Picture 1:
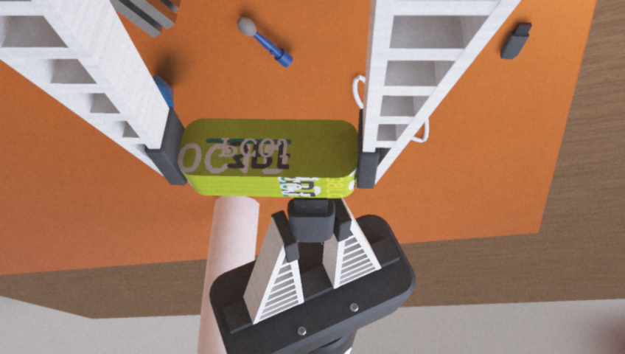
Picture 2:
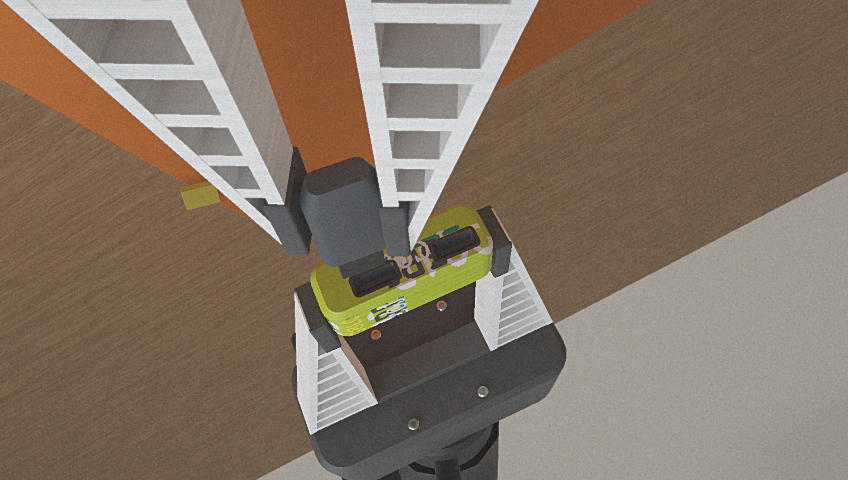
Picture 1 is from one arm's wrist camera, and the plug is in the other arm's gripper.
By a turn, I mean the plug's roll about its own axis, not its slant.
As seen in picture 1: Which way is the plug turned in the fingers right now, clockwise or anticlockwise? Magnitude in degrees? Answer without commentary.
23.7° clockwise
